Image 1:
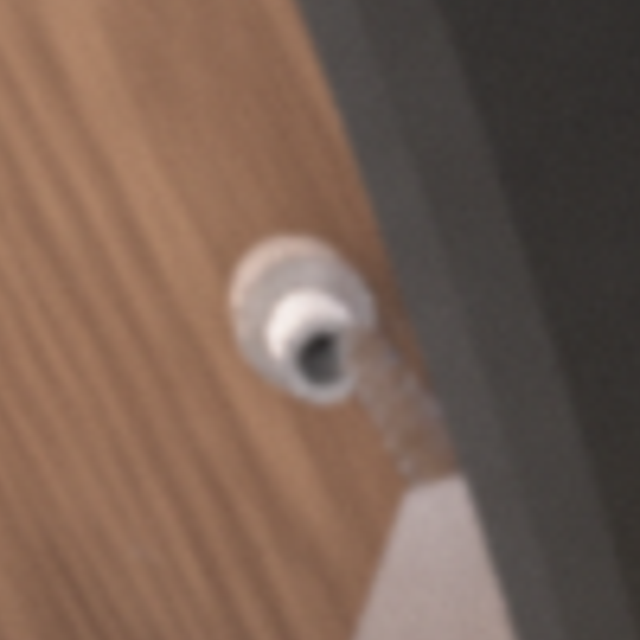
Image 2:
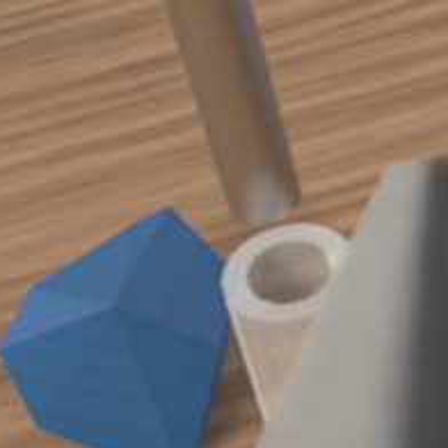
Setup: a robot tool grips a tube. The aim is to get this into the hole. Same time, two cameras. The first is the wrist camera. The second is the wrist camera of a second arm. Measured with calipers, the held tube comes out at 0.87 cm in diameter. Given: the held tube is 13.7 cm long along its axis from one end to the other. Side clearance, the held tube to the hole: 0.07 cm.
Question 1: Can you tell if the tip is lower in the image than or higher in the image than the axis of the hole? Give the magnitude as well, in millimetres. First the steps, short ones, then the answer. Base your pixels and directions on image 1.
Tip at [360, 348], hole at [323, 359]
Gap along the axis ≈ 6.1 mm
Pushed straight in, it lands at [356, 342]
Its miss has a component of 17.0 px toward the top of the picture
Scale that way ≈ 5.55 px/mm
Offset = 17.0 / 5.55 = 3.1 mm
Final answer: Higher, 3.1 mm

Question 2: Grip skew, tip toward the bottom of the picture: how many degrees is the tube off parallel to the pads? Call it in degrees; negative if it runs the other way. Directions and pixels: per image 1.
0
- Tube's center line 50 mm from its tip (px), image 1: [400, 406]
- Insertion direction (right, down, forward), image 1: [0.00, -0.32, 0.95]
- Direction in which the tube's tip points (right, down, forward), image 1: [-0.01, -0.31, 0.95]
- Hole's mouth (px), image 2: [289, 271]
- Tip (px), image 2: [264, 198]
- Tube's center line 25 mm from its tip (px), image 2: [214, 26]
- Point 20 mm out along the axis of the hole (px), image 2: [253, 143]
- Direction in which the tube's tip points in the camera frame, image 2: [0.09, 0.67, 0.74]
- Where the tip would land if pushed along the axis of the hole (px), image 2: [275, 235]
